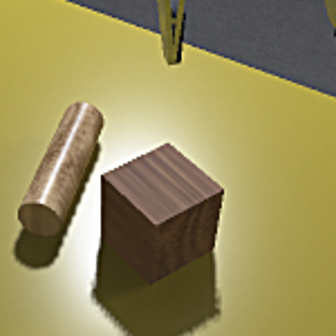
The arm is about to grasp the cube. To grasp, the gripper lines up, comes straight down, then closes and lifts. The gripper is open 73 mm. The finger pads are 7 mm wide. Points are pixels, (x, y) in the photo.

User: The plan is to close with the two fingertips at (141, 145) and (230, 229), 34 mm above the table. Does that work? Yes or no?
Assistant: Yes
